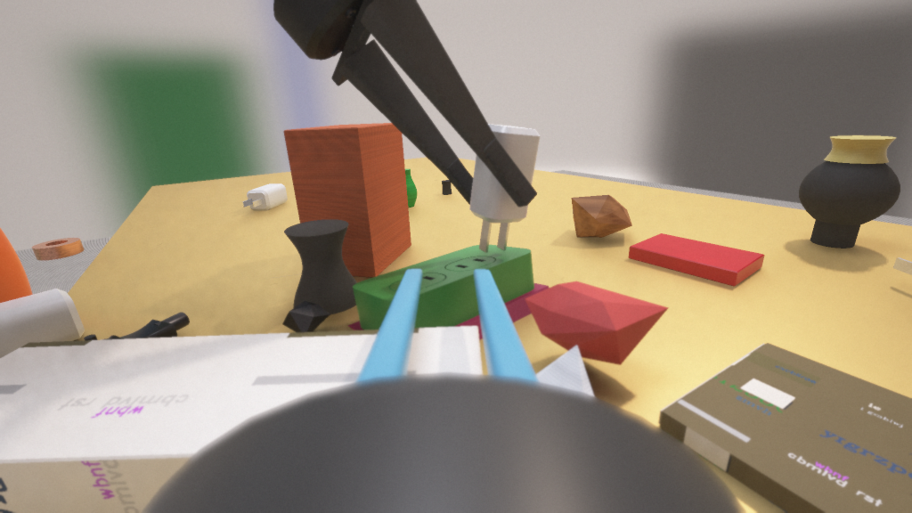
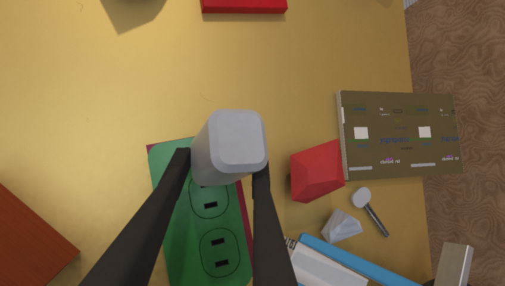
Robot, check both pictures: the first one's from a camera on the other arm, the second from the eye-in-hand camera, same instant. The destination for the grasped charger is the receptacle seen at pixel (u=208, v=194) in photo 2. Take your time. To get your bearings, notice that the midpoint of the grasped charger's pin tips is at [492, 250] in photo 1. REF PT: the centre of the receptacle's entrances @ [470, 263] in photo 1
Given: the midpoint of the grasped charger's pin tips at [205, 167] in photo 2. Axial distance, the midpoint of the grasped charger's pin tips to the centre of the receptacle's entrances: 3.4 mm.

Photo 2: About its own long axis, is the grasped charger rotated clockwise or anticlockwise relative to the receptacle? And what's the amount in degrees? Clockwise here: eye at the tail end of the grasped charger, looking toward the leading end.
clockwise, 8 degrees
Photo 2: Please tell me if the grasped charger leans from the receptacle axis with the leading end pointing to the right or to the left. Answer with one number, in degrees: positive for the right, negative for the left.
-11
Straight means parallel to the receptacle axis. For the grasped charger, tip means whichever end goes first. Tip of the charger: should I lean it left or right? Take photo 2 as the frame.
Right.
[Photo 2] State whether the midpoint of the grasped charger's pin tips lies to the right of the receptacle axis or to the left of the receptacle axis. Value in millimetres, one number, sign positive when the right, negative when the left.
-2.4
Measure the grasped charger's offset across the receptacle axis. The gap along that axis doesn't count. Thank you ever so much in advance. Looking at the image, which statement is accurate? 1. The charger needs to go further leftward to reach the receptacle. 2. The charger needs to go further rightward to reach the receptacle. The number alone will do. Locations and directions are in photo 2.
2
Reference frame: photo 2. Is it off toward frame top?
Yes
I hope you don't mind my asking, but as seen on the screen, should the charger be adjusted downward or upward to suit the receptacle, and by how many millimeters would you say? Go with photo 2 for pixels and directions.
Downward, 16.1 mm
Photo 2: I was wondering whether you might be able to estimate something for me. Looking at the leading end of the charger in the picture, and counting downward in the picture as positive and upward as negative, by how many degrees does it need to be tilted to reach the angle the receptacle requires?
-9°
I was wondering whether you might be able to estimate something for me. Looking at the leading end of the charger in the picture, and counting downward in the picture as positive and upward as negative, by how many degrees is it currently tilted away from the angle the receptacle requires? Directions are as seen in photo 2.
+9°
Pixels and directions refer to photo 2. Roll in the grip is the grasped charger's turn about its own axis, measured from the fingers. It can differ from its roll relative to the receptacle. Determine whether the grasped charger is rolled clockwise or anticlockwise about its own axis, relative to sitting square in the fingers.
anticlockwise
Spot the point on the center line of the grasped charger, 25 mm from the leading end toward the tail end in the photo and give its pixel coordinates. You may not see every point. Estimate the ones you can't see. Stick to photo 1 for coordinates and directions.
[498, 206]
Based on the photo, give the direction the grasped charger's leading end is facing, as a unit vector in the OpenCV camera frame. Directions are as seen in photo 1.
[-0.11, 0.94, 0.33]
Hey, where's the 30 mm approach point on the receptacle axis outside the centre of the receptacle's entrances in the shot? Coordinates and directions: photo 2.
[210, 198]
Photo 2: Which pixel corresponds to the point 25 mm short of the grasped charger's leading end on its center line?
[215, 158]
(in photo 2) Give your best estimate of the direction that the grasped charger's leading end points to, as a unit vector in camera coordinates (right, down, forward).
[-0.36, 0.27, 0.89]
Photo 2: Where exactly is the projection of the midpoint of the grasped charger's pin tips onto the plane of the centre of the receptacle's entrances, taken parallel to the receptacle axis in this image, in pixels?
[205, 167]
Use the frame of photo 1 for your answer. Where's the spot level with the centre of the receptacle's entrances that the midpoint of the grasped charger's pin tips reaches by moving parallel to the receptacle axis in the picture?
[493, 255]
